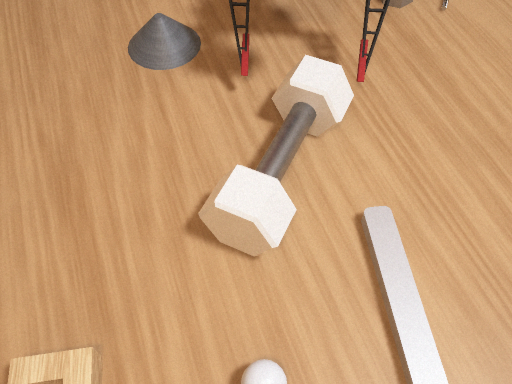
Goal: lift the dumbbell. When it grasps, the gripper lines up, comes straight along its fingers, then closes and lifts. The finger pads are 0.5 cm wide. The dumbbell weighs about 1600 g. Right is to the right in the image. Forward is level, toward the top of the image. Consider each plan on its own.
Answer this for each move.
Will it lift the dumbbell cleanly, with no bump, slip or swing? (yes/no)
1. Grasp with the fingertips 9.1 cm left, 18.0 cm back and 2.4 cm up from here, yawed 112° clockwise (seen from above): no
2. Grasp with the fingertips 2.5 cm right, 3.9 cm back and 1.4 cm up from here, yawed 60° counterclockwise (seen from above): no
